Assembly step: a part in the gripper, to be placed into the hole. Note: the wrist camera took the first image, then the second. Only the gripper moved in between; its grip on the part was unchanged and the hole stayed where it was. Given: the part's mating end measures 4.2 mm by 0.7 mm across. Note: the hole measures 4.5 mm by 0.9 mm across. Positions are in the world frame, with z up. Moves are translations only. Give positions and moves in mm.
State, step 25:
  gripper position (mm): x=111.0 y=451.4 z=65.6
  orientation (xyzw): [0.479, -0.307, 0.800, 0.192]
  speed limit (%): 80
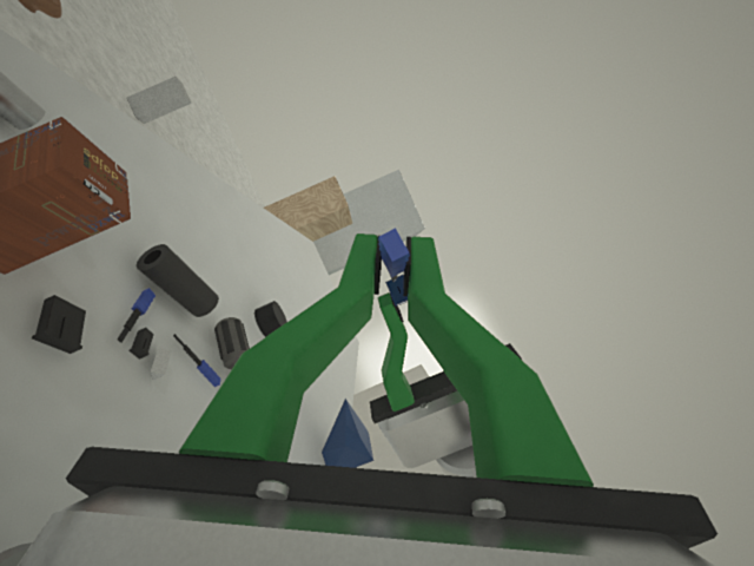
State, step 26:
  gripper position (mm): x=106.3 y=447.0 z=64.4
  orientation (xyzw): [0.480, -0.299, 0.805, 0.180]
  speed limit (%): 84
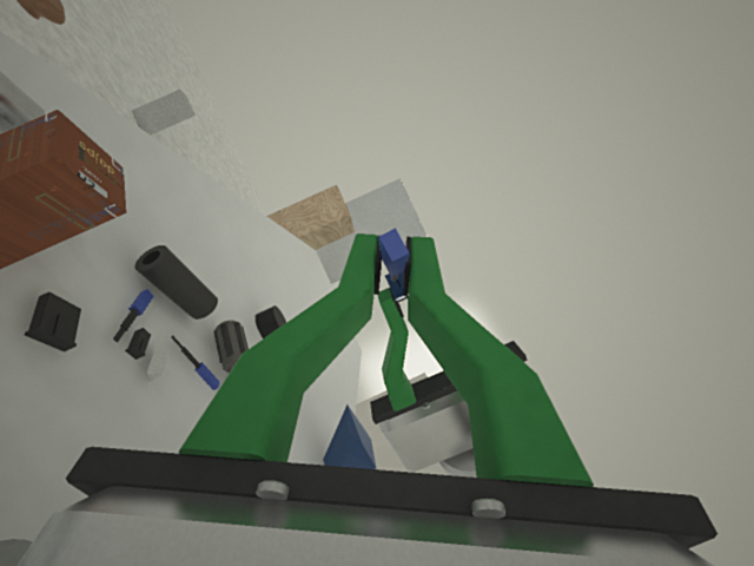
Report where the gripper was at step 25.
x=111.0 y=451.4 z=65.6
